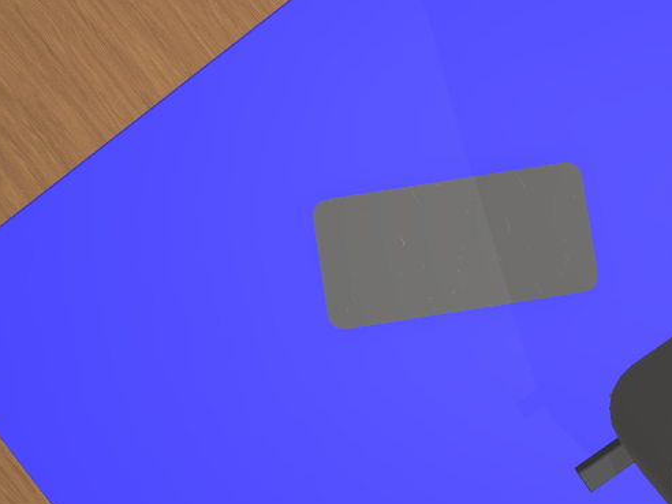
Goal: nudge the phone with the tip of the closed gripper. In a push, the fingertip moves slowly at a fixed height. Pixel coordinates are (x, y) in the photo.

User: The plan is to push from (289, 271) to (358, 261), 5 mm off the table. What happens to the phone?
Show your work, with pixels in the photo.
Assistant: In the photo, it goes mostly right.
The center of mass is at (454, 245).
The push's line passes through the center of mass.
Pushing right, through the center of mass, slides it with almost no turn.
Answer: It slides along with almost no turn.
